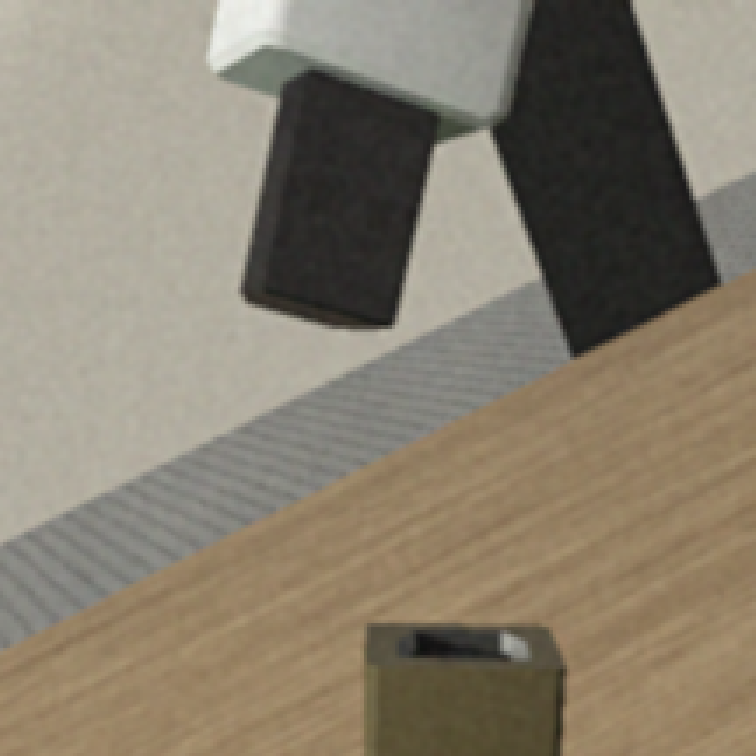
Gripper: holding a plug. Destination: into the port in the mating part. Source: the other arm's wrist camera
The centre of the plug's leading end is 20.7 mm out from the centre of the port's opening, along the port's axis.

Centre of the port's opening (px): (462, 644)
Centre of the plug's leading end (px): (308, 314)
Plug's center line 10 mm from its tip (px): (345, 135)
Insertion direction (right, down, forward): [-0.02, 0.94, 0.34]
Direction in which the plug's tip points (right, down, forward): [-0.22, 0.96, 0.15]
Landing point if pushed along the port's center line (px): (306, 665)
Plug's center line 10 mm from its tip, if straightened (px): (309, 126)
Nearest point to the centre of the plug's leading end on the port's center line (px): (473, 310)

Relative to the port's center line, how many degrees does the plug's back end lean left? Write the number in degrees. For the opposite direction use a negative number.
-11

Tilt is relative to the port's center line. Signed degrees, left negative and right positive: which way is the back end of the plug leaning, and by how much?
+11°

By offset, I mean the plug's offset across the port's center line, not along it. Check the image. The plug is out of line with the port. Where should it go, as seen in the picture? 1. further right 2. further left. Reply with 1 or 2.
1

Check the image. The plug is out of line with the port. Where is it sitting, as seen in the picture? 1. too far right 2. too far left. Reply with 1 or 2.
2

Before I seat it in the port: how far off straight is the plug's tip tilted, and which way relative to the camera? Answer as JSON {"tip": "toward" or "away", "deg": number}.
{"tip": "toward", "deg": 11}

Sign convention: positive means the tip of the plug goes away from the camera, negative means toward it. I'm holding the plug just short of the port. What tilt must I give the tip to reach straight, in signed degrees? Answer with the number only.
11

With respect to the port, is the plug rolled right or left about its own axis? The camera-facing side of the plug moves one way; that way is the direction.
Right

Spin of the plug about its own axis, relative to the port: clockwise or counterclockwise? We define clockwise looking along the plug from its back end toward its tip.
Counterclockwise

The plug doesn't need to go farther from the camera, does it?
Yes, it does.

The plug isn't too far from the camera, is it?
No, it isn't.
